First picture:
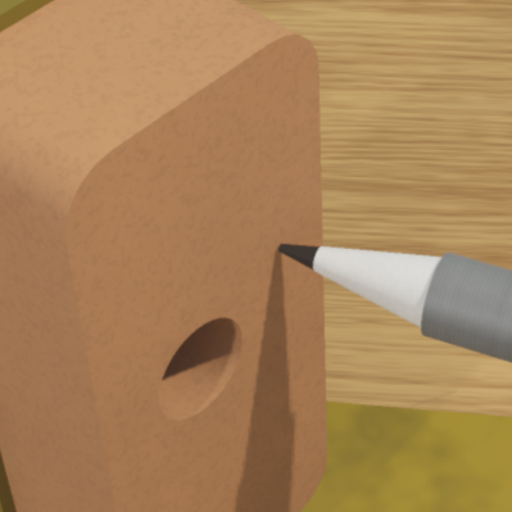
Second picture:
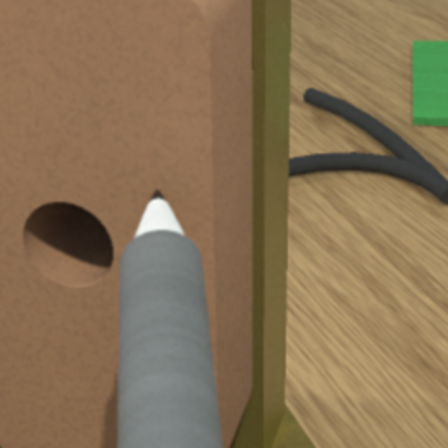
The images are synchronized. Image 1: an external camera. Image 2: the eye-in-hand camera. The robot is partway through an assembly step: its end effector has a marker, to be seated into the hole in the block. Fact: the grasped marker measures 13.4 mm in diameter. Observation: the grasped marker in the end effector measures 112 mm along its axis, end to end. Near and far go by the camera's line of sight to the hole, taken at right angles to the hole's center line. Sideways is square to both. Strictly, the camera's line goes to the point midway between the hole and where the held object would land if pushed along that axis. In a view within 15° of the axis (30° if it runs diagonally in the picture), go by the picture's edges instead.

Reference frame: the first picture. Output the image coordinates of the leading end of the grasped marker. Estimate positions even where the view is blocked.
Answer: (280, 247)
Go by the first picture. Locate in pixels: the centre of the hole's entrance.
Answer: (201, 369)
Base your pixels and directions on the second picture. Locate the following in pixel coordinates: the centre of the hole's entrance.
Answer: (68, 245)
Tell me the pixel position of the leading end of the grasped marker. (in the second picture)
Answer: (157, 192)
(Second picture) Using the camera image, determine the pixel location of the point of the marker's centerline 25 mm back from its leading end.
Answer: (160, 261)
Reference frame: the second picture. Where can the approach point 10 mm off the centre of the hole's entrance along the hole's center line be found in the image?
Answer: (48, 270)
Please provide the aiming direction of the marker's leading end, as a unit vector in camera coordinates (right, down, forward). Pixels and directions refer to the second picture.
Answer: [-0.05, -0.51, 0.86]
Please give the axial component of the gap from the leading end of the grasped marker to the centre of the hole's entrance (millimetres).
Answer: 0.4
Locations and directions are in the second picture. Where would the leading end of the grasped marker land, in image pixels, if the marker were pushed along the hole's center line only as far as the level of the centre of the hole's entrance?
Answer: (158, 191)
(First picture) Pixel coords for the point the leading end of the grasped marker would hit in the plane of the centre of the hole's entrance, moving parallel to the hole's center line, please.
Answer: (278, 246)
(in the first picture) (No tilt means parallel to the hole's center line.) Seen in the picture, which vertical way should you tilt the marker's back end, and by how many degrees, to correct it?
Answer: Down, 15°
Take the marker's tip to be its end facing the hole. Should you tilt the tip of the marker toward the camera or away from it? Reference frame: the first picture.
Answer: away
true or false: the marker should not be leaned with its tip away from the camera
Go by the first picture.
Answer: false
